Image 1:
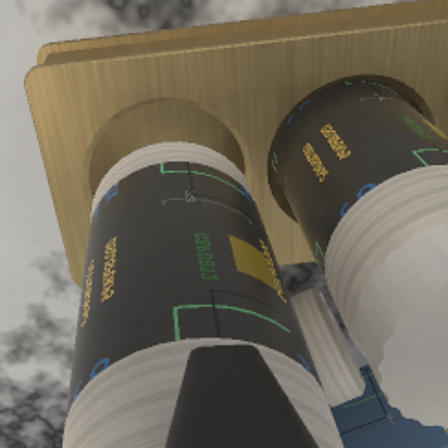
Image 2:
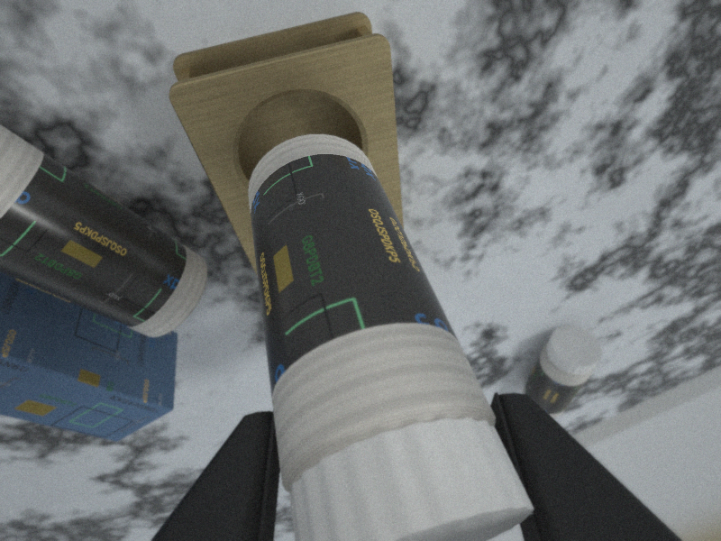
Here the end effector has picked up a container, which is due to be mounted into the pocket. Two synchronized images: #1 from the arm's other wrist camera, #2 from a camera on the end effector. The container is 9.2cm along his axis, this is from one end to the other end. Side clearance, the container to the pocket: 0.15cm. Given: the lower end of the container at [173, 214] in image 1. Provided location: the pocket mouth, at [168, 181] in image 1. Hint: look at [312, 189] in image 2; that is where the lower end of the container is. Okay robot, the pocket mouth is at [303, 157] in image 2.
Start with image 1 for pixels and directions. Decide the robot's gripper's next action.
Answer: It's lined up and straight, so guide it straight in.
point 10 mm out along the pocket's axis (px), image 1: [169, 199]
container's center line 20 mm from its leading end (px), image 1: [178, 262]
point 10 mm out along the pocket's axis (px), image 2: [308, 174]
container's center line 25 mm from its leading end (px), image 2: [329, 246]
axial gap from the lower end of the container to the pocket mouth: 17 mm
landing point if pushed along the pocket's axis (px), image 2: [303, 158]
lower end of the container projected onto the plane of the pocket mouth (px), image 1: [169, 181]
